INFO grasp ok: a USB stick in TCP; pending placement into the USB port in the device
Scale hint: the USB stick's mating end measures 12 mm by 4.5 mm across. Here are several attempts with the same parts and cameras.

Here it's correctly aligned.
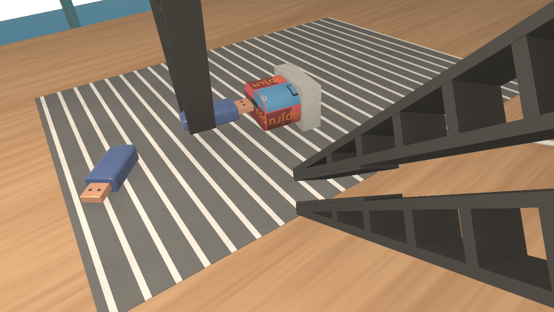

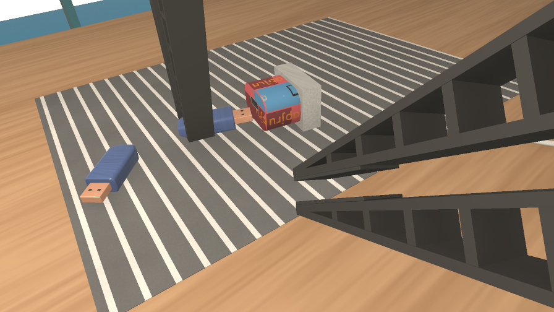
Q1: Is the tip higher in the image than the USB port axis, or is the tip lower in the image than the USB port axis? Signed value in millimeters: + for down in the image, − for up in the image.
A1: 6
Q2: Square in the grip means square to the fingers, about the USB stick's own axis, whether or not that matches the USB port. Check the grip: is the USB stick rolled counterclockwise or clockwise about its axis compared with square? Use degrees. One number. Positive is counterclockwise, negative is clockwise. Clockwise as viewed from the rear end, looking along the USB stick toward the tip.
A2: 0
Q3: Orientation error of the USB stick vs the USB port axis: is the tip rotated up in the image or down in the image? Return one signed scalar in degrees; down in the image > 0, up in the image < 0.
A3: 4
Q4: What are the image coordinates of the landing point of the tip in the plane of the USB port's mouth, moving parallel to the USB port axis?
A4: x=260, y=111

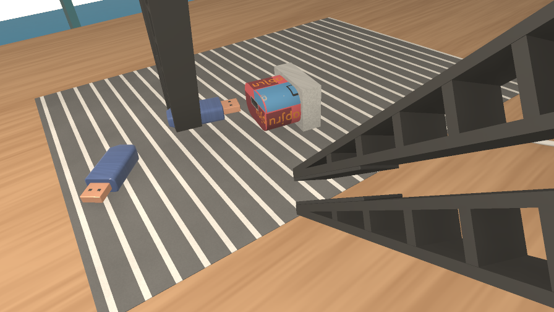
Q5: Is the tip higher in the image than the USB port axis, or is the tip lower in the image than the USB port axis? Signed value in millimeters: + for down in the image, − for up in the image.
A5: -2
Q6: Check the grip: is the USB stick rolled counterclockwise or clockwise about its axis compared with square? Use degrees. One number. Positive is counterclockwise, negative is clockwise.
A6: 0
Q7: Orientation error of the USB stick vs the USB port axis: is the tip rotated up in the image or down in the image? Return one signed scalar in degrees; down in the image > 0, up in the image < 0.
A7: 3
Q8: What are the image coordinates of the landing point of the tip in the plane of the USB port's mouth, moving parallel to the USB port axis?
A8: x=252, y=101

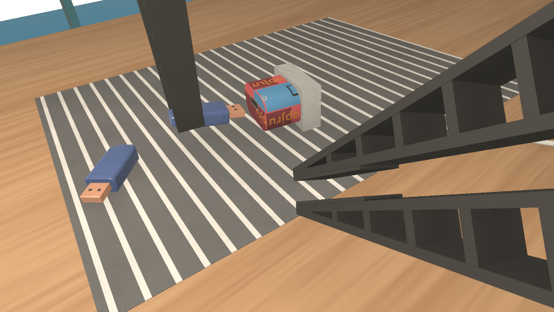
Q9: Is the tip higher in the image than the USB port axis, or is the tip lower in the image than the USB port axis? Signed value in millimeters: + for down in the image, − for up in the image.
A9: 2
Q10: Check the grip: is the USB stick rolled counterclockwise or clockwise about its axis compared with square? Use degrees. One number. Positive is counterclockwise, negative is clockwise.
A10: 0
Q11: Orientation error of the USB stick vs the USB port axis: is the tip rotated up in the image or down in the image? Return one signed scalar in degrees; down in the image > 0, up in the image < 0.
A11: 8
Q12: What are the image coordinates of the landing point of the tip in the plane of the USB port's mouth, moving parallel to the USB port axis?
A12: x=255, y=106

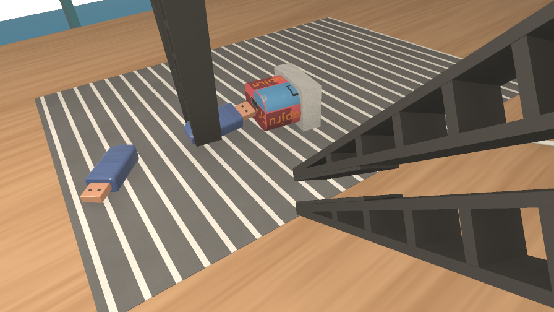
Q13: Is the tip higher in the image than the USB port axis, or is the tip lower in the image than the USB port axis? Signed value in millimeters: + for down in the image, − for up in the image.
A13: 3
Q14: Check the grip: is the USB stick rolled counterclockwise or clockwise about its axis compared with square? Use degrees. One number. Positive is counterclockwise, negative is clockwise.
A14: -17
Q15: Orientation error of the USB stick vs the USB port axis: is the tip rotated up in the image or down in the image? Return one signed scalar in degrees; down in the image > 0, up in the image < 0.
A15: -8
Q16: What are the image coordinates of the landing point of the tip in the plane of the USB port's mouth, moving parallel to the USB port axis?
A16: x=254, y=107

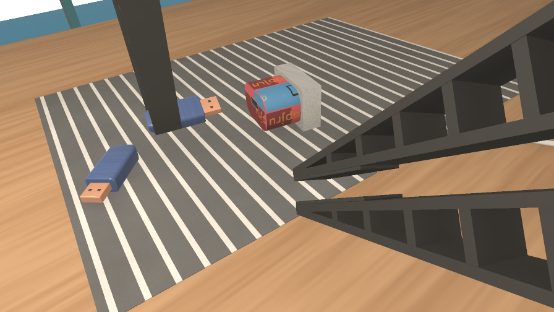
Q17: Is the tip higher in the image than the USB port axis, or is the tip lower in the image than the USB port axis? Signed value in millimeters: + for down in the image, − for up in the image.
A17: -5
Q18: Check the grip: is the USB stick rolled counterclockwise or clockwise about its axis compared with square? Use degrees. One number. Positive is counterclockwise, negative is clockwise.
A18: -24
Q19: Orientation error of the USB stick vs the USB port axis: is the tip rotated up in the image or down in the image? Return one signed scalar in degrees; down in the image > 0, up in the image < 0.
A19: 0
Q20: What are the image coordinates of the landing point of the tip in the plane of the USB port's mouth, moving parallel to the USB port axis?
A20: x=250, y=96

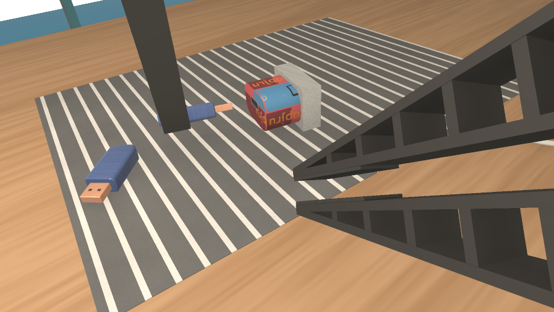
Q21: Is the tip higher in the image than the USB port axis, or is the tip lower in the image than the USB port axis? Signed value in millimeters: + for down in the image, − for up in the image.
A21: -2
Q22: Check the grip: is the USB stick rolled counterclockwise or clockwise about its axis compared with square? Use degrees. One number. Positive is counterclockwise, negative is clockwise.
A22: 27
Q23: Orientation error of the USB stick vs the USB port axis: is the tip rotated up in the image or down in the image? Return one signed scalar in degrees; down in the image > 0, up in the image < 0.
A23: 3
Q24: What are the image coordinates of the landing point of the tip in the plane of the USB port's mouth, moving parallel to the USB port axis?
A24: x=253, y=100

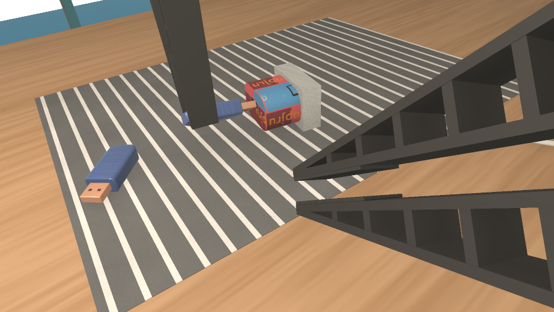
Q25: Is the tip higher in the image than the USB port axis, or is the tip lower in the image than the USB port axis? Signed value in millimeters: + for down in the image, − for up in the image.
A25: 1
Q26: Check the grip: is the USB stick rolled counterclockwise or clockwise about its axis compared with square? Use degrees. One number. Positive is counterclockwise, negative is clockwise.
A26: 26
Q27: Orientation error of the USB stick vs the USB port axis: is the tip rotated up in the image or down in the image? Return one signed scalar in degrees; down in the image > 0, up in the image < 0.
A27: 3
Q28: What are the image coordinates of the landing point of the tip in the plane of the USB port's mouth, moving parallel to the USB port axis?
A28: x=255, y=104
